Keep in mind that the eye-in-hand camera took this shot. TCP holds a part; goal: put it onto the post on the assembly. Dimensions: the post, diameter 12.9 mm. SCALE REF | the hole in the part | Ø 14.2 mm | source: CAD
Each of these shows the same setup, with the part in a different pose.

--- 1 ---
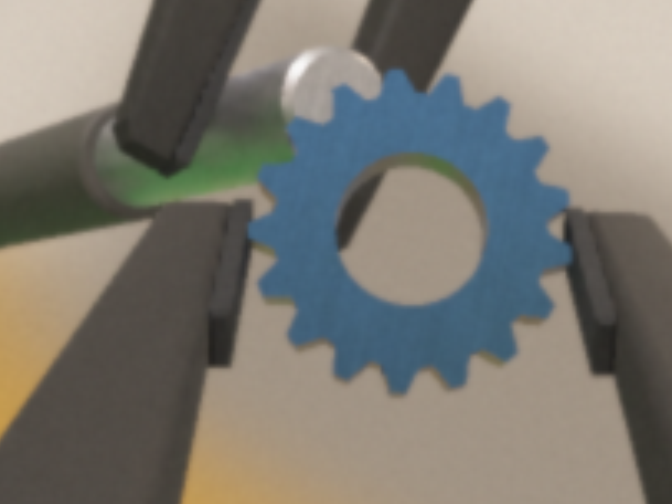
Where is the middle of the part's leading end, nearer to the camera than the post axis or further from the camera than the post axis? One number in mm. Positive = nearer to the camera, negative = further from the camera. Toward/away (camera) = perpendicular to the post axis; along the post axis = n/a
+3.7

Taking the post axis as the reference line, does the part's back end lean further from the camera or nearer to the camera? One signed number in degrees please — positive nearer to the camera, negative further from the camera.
+28

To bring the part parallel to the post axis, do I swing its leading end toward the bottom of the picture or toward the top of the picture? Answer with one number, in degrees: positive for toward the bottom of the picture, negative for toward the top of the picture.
-10

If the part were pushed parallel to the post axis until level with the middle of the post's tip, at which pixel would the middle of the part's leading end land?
[336, 248]

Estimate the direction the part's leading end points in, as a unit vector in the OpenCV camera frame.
[-0.06, 0.25, 0.97]

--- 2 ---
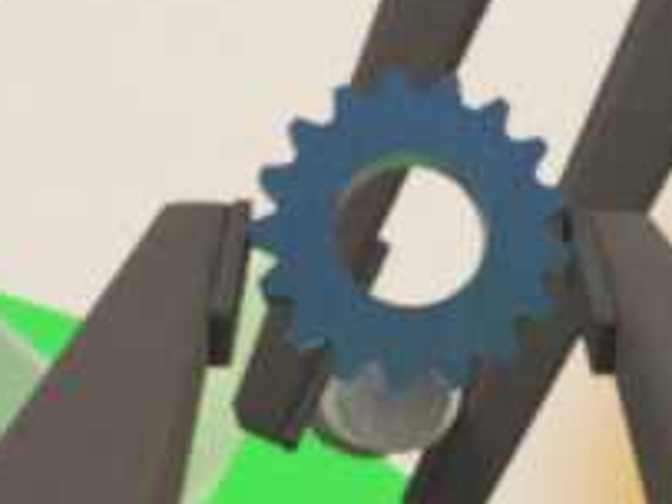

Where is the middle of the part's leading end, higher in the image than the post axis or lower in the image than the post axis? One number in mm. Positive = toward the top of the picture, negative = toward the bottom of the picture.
+14.1

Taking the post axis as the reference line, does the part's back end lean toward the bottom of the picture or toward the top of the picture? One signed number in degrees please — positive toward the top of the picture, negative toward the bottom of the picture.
+2

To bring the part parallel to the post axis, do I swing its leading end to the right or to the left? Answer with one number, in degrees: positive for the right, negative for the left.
-2

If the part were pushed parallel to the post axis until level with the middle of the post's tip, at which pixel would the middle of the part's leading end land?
[400, 250]

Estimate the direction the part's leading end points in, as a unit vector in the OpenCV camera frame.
[-0.06, 0.25, 0.97]

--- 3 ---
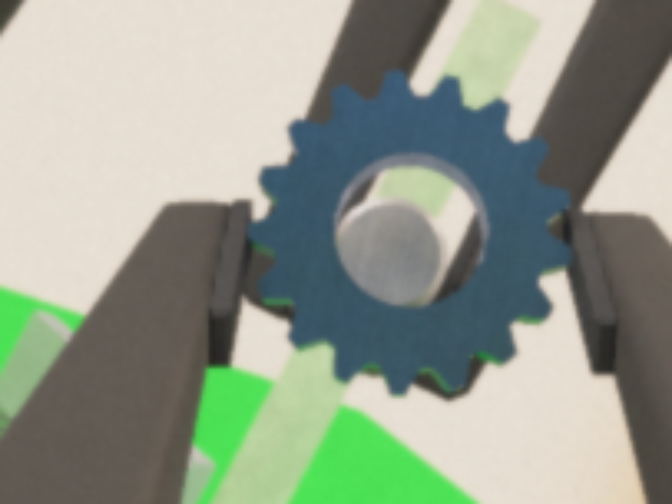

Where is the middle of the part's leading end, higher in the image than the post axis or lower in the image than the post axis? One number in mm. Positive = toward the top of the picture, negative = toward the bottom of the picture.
-0.8

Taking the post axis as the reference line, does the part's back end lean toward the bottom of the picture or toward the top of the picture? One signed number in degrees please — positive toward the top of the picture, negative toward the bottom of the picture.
0

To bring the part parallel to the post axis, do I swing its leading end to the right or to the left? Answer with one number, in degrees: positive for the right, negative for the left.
0

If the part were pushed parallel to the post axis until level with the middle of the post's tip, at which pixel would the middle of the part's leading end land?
[402, 261]

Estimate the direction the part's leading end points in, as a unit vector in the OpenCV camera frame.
[-0.06, 0.23, 0.97]

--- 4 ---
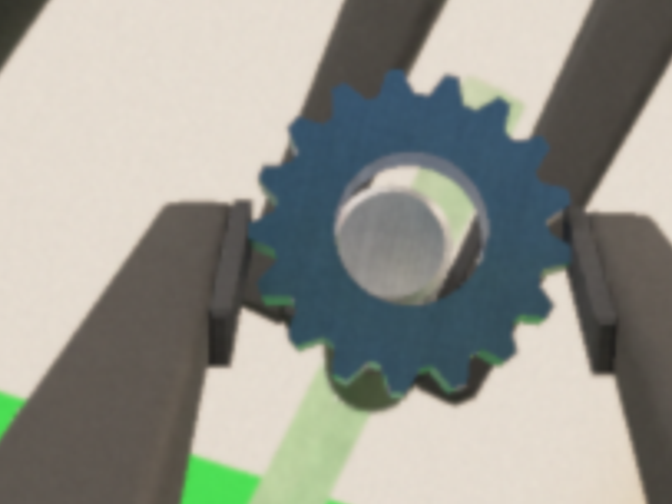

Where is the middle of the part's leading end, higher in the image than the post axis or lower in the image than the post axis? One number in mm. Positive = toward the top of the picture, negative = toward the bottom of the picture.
-1.5

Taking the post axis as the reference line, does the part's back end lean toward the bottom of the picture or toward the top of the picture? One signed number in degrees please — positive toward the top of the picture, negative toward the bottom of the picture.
-2

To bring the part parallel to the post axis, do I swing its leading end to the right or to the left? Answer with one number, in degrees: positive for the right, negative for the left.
0

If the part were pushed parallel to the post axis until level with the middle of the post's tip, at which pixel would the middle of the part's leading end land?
[404, 258]

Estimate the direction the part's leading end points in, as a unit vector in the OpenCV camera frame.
[-0.06, 0.25, 0.97]
